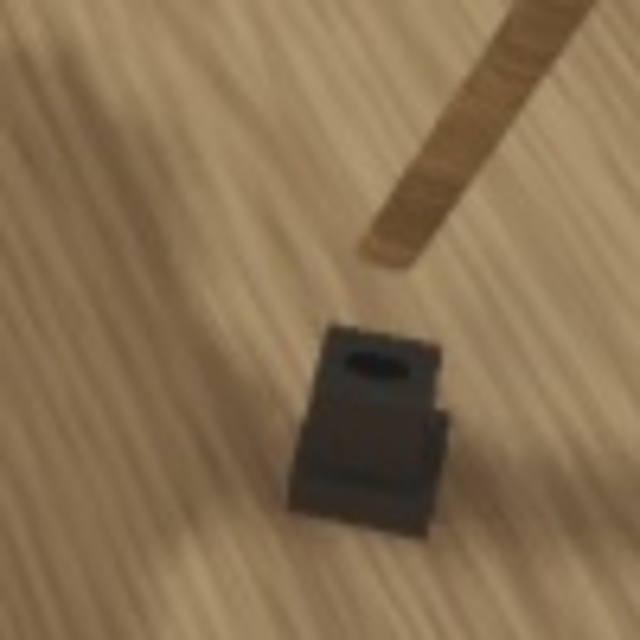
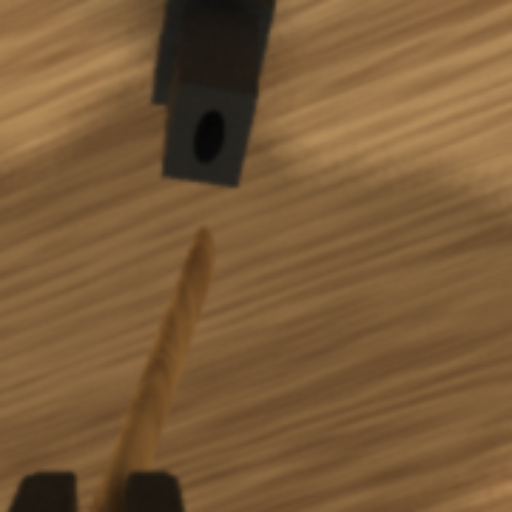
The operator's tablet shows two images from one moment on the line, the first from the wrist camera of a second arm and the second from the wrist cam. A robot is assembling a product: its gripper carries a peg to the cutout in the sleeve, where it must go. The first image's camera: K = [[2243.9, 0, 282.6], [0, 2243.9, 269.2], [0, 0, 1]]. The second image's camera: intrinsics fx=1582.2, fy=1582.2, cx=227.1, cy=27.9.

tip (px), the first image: x=381, y=261
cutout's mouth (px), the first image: x=377, y=366
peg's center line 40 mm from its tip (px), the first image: x=538, y=27
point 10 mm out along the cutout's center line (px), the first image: x=380, y=321
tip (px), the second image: x=203, y=256
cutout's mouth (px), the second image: x=209, y=137
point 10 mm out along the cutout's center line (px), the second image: x=207, y=186
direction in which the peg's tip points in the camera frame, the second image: [0.10, -0.20, 0.98]
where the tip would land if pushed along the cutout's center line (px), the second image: x=207, y=139
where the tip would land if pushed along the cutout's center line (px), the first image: x=373, y=365
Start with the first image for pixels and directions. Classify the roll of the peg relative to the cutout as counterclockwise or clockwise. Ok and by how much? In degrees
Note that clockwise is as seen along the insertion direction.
counterclockwise, 10°
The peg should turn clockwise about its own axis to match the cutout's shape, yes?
yes
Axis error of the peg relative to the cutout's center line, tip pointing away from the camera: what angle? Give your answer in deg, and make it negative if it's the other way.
-6
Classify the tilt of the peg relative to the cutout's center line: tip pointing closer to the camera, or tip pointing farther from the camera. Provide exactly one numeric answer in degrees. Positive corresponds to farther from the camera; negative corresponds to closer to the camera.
-6
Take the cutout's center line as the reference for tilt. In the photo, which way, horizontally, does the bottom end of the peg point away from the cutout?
Left
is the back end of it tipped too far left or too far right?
right
